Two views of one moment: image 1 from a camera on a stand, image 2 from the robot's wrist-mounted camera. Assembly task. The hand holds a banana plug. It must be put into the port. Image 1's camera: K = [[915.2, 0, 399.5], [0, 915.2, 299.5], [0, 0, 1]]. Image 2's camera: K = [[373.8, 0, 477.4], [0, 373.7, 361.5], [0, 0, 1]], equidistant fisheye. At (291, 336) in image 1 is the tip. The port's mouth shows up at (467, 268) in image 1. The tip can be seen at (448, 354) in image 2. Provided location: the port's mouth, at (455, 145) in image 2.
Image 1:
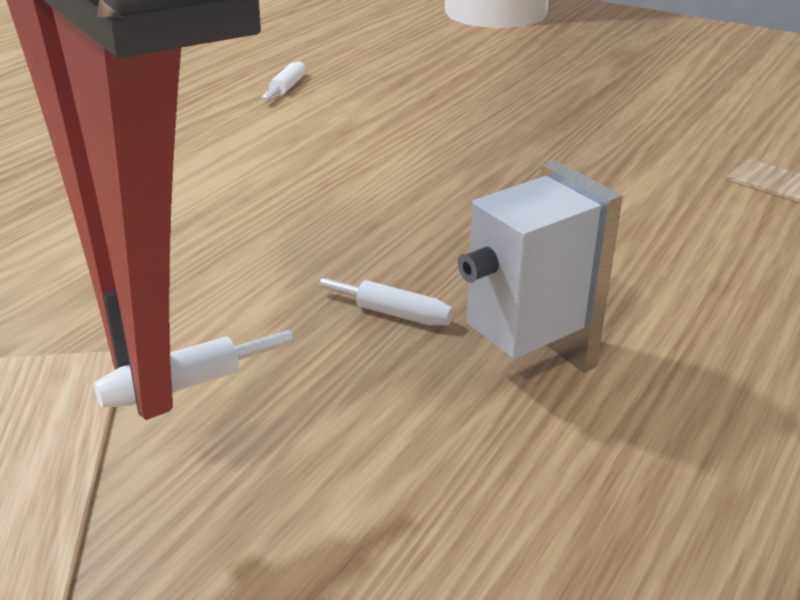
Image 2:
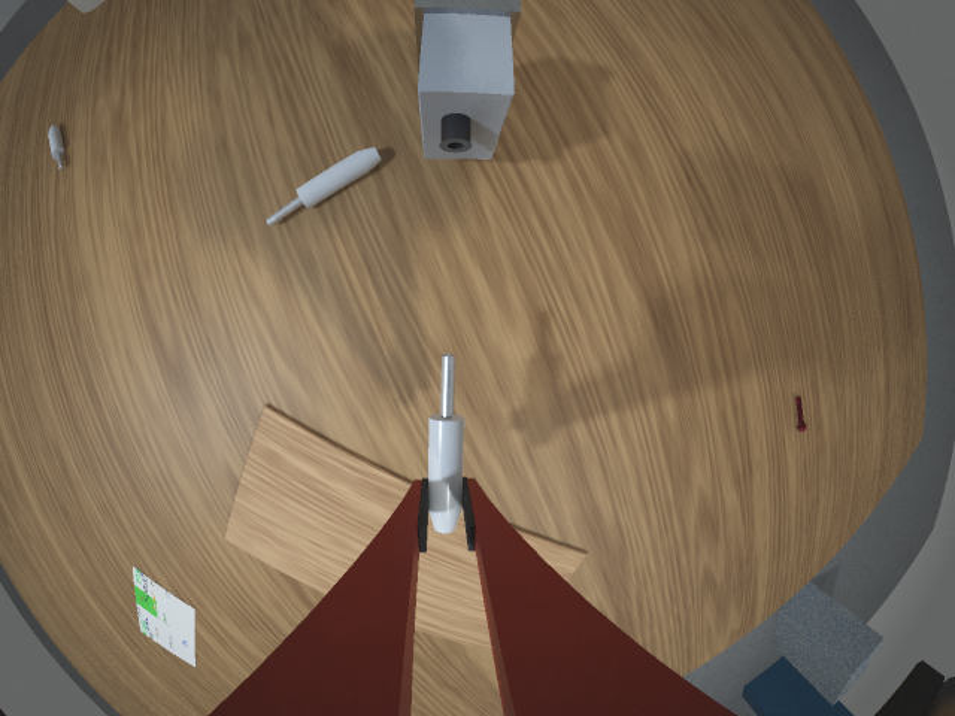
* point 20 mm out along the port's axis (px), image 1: (414, 288)
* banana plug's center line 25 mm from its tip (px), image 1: (206, 362)
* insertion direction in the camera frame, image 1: [0.82, -0.32, 0.47]
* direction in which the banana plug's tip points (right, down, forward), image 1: [0.85, -0.25, 0.47]
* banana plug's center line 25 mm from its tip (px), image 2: (446, 441)
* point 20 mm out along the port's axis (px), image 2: (454, 209)
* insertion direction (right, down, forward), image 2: [0.00, -0.99, -0.12]
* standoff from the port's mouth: 60 mm
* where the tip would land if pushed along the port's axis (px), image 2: (449, 148)
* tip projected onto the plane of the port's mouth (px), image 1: (463, 271)
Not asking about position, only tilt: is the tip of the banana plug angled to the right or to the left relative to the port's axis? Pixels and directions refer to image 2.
right
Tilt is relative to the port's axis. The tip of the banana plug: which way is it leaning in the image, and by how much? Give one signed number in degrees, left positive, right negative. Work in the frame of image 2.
-2.6°
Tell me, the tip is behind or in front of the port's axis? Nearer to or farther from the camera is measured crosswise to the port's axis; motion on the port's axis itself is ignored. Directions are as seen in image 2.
behind
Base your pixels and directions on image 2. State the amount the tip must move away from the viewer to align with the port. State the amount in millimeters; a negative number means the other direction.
-2
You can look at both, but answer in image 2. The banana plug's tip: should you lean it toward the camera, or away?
toward
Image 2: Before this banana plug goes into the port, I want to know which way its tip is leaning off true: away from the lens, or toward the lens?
Away from the lens
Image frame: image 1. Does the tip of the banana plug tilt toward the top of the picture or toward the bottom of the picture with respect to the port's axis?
down
